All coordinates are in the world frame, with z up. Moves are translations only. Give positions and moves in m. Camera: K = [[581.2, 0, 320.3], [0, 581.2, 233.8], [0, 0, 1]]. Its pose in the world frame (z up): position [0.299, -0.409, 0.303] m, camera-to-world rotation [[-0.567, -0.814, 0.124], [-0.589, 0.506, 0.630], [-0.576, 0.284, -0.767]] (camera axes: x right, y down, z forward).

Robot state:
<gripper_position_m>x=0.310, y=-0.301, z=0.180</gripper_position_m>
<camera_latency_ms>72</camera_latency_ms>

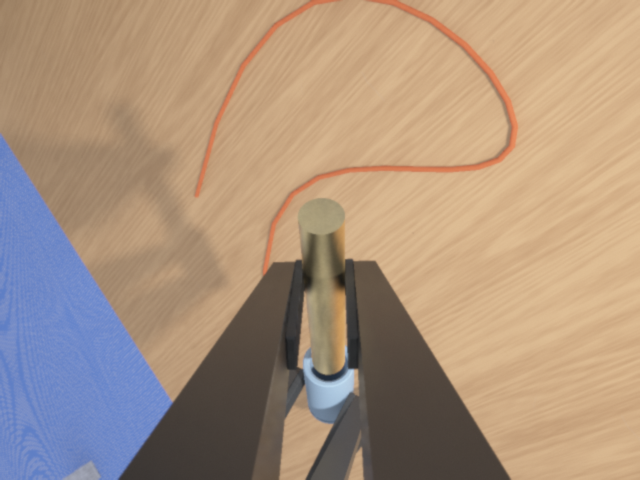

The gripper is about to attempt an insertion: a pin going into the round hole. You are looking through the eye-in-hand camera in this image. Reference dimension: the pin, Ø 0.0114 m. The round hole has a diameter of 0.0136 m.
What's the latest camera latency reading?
72 ms
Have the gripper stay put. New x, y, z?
x=0.310, y=-0.301, z=0.180
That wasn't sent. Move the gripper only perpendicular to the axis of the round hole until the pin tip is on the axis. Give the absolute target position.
x=0.312, y=-0.301, z=0.178
